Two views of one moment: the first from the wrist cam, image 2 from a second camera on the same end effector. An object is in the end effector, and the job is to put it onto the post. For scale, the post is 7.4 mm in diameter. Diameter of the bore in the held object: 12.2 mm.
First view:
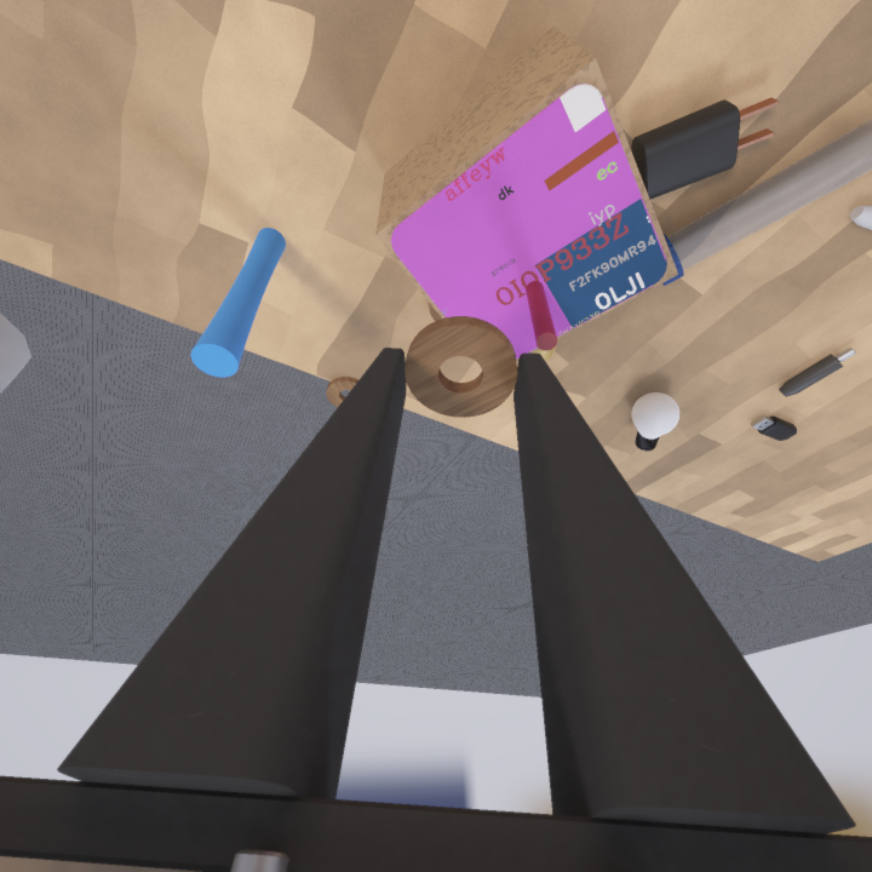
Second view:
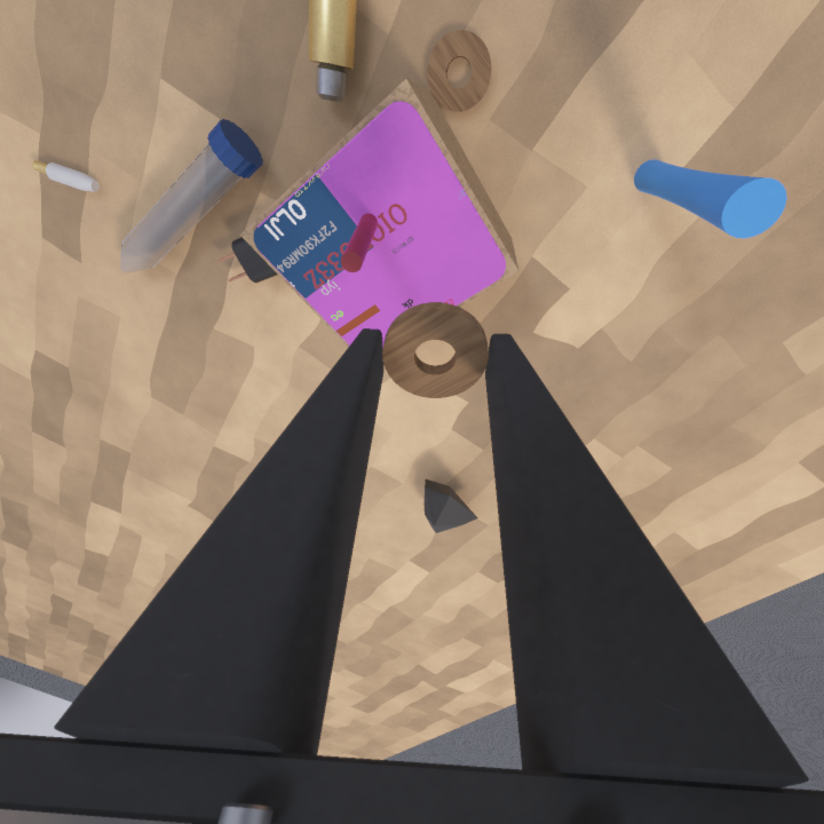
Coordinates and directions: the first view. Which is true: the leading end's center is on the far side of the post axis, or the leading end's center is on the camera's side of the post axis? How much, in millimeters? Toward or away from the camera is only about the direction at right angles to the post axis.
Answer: 17.5 mm to the camera's side
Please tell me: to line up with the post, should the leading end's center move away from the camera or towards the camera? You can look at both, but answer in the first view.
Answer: Away
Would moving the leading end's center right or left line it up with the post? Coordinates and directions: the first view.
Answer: Right
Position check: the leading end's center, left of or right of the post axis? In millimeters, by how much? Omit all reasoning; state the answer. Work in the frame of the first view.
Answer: 27.0 mm left
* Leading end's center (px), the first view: x=461, y=365
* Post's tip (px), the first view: x=546, y=341
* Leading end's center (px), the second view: x=435, y=348
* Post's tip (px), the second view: x=351, y=262
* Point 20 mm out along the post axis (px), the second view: x=340, y=287
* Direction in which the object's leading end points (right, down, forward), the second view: [0.04, -0.65, 0.76]
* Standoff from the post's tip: 33.7 mm
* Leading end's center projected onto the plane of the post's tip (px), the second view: x=437, y=296
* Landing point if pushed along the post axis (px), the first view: x=463, y=308
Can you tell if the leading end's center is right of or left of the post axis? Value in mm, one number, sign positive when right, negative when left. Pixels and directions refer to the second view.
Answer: 31.9
